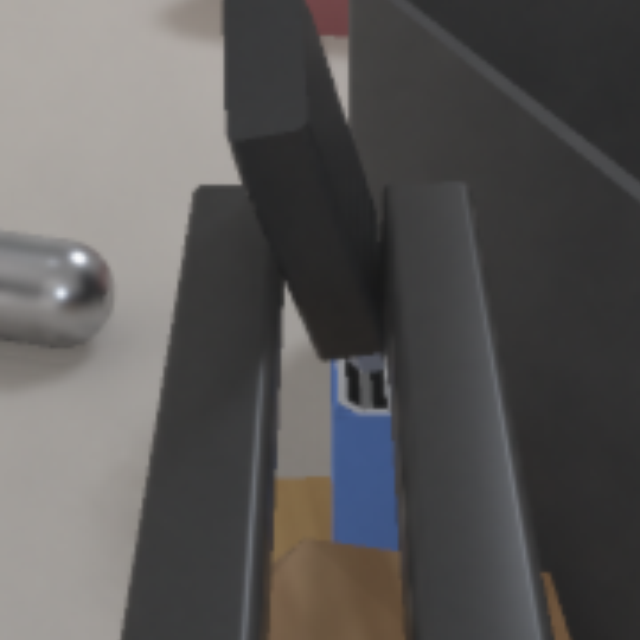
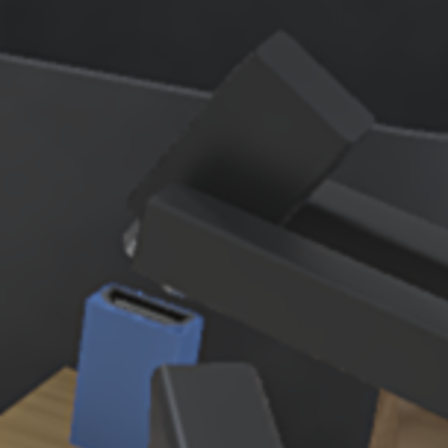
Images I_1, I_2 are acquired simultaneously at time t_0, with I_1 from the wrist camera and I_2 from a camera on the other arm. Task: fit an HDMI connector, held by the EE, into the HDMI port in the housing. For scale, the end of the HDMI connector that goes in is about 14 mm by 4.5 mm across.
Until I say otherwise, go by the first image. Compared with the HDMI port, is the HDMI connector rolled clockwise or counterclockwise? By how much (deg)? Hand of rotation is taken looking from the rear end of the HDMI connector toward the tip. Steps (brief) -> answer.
Across its tip, its midline runs from [344, 324] to [381, 318]
Matched to the HDMI port, that would run from [344, 325] to [381, 318]
So it's rolled about 1° clockwise
So: 1° clockwise
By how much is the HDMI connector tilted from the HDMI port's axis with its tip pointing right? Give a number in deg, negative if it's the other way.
+11
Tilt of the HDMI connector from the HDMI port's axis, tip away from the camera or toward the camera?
Away
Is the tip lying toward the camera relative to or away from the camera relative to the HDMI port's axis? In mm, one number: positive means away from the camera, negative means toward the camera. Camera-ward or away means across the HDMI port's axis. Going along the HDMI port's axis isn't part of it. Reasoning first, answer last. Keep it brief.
The first image: tip at [362, 321], HDMI port at [365, 379]
The second image: tip at [154, 265], HDMI port at [144, 307]
Let g be the gap along the axis, d the offset away from the first image's camera, and s the offset to the right in the first image
s ≈ -0.3 mm
In the first image it looks 6.8 mm out along the axis: 0.87 g + 0.5 d = 6.8
In the second image it looks 0.6 mm across the axis (right is positive): -0.89 d + 0.45 s = 0.6
Solving: g = 8.3 mm, d = -0.8 mm
So: -0.8
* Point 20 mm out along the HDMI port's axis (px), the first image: [364, 229]
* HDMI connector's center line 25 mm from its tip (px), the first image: [318, 204]
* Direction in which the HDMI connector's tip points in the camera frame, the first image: [0.21, 0.63, 0.75]
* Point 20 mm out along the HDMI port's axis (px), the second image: [160, 198]
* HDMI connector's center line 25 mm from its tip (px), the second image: [229, 182]
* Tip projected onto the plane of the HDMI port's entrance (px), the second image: [148, 309]
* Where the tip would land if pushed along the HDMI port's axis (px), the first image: [363, 382]
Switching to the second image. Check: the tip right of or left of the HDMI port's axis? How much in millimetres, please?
0.6 mm right
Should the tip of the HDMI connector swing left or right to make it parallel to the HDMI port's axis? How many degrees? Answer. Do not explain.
22° right
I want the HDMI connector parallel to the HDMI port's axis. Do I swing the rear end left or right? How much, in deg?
22° left
